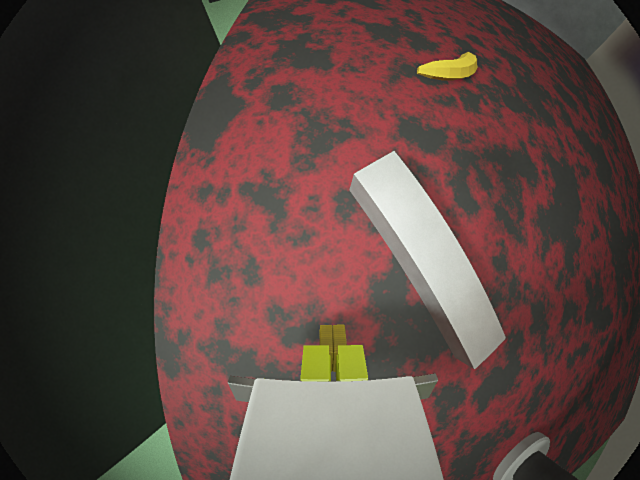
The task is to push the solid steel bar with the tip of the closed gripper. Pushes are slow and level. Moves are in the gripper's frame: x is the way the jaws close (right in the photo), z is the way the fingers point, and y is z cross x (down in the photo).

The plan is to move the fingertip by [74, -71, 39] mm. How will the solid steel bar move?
It slides, and turns clockwise by about 30° (seen from above).

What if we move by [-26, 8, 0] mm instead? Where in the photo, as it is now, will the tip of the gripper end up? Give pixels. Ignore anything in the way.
[296, 342]
